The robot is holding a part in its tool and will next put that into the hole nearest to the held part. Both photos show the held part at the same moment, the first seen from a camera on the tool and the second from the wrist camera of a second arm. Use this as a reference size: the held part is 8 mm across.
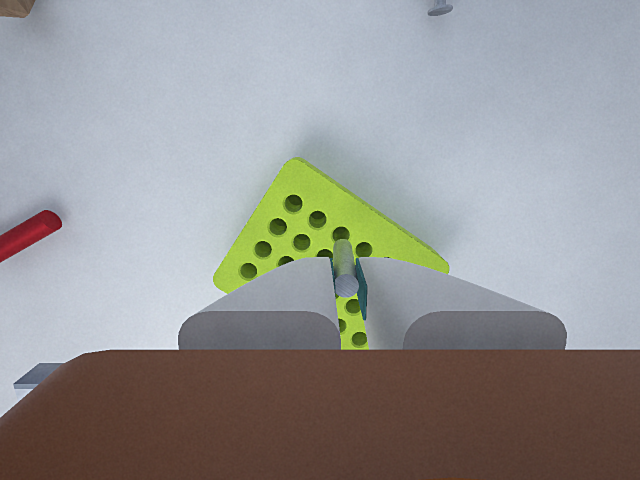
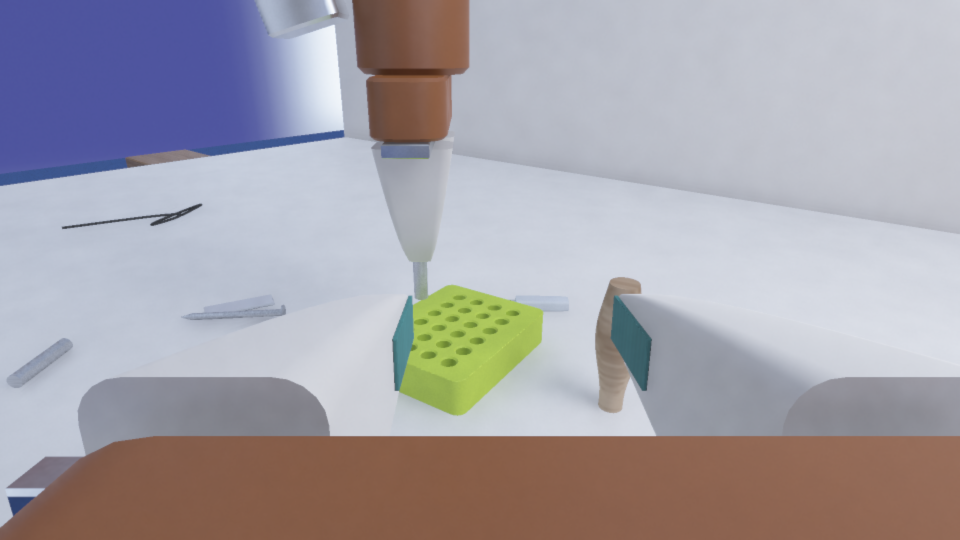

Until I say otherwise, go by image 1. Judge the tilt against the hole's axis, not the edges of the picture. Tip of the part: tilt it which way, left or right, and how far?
2° to the left

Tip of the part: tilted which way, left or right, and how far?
2° to the right

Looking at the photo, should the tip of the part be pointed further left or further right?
It should be pointed further left.

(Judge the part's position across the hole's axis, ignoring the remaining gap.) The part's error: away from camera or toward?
Away from the camera.

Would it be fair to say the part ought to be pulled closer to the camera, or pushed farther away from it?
pulled
